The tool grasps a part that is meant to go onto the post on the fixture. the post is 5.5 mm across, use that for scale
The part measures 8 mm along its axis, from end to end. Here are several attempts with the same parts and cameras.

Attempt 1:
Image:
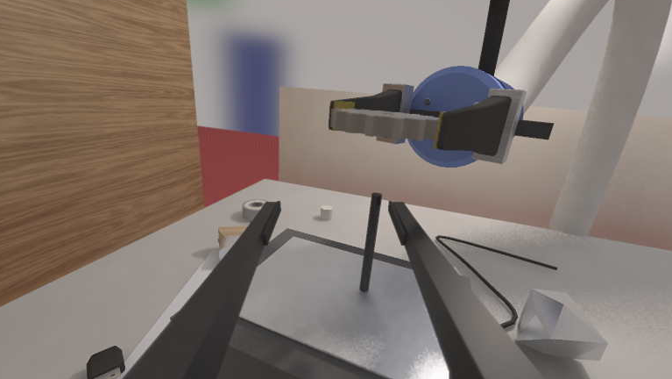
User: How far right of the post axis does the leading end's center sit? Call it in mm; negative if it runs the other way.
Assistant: 0.0
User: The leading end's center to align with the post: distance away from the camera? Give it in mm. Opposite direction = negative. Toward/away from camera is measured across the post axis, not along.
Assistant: 0.0
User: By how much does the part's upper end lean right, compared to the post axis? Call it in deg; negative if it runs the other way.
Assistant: 0
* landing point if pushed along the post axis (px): (377, 194)
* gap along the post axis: 32.4 mm

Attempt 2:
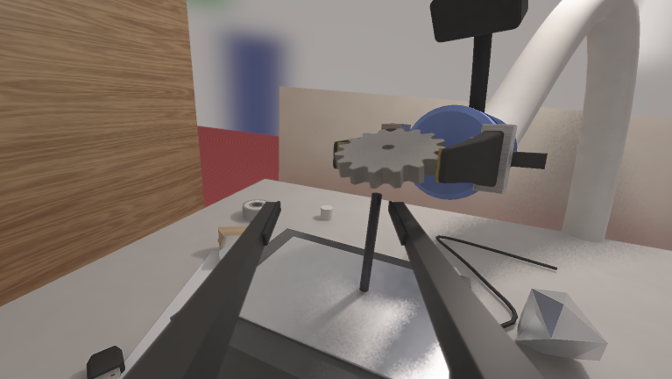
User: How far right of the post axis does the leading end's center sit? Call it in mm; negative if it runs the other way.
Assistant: 3.7
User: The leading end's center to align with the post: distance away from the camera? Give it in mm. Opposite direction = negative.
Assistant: -2.5
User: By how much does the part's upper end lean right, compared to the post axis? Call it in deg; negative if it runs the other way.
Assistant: -10
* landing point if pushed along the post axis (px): (384, 193)
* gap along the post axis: 17.2 mm

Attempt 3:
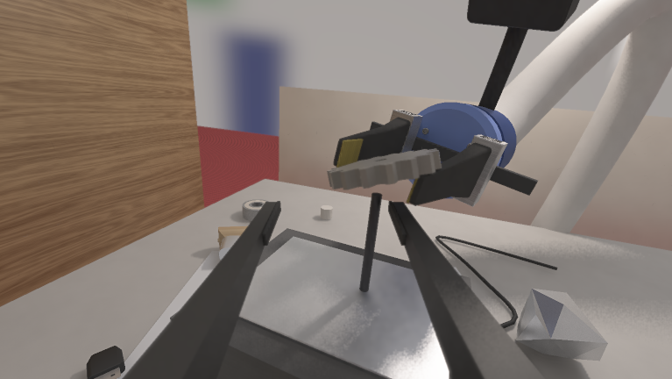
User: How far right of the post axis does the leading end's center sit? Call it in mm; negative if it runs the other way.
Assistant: 1.9
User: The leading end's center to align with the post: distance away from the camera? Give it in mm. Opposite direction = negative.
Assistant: 4.4
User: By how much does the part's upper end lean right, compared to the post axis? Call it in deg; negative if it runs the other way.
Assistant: -18
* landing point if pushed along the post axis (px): (380, 197)
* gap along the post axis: 11.3 mm

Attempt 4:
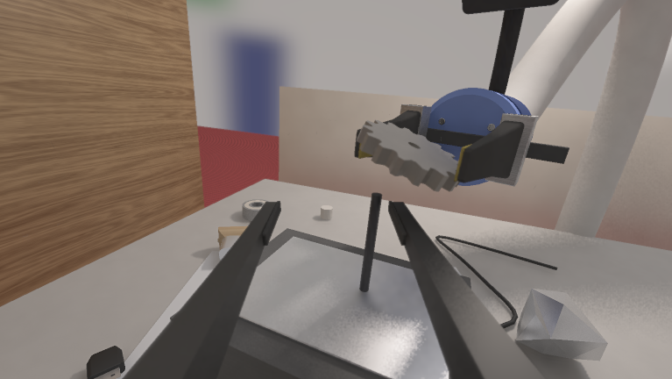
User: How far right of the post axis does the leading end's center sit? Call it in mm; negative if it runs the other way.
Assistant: 11.9
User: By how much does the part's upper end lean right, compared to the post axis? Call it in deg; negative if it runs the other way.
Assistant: 18
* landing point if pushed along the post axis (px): (400, 196)
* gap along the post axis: 19.4 mm

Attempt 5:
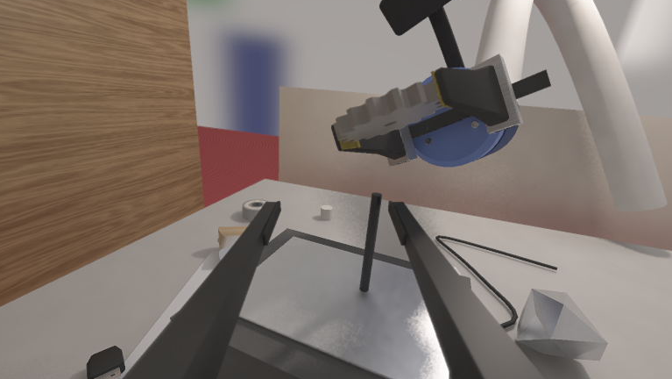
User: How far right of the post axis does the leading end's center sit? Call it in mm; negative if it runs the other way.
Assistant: 1.8
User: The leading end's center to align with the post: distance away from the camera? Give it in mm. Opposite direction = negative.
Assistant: -2.9
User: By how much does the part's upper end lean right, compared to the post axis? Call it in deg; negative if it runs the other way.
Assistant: -25
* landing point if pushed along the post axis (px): (380, 193)
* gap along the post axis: 35.6 mm

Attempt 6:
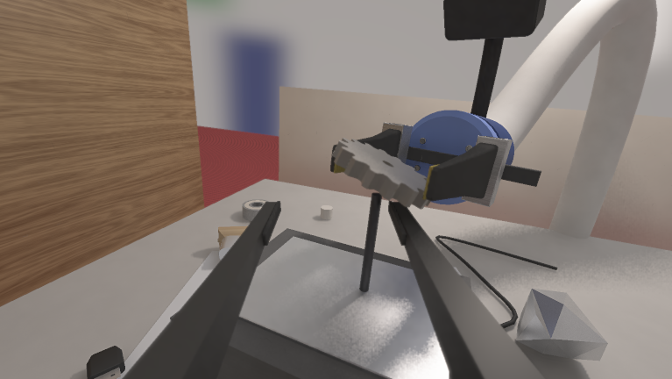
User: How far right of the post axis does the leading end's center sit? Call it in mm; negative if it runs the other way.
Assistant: 0.4
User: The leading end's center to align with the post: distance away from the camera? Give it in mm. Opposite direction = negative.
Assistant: 1.2
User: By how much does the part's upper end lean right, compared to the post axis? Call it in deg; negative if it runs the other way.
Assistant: 21
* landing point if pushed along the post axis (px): (377, 195)
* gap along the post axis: 9.5 mm

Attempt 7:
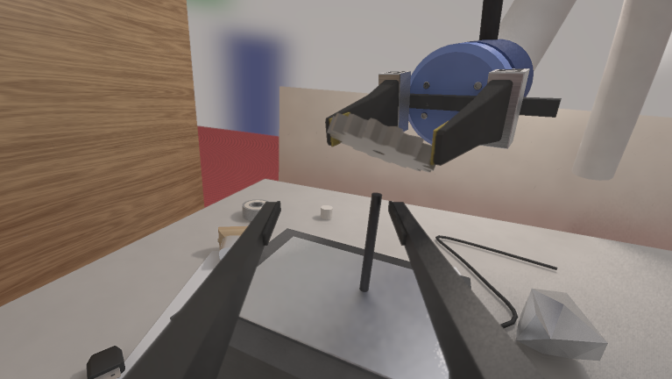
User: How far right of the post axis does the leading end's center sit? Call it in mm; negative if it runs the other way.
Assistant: -1.9
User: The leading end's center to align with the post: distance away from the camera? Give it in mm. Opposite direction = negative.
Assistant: 3.3
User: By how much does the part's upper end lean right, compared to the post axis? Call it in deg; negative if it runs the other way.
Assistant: 14
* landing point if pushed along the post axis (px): (373, 195)
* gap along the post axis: 22.3 mm

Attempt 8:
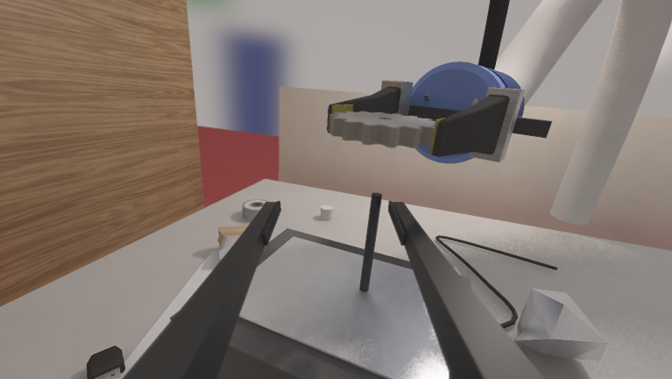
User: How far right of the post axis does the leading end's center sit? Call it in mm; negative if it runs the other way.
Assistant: -0.9
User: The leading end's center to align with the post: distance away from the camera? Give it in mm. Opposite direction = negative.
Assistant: -1.2
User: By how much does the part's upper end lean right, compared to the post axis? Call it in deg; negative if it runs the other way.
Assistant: 0
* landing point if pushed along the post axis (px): (375, 193)
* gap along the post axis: 30.1 mm
